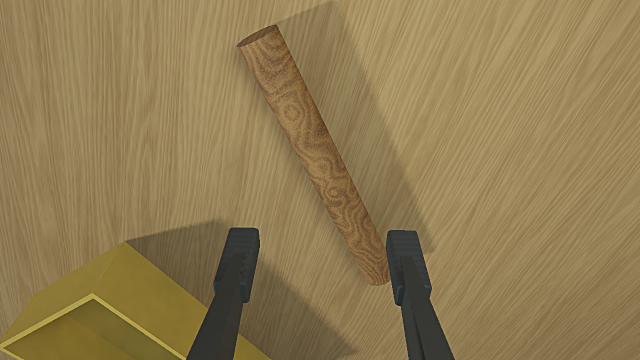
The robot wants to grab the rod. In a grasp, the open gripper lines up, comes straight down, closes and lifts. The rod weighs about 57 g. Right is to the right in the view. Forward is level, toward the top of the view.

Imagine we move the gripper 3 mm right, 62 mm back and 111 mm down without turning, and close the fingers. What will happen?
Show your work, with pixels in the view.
Open fingertips: (296, 191) and (360, 192)
Their height above the table: 30 mm
Way in: clear.
Between the pads: nothing. They close 6 mm short of it.
Answer: The fingers miss it, and close on air.

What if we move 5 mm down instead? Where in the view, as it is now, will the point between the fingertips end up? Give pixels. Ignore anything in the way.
(323, 227)

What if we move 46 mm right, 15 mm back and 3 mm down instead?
(455, 266)
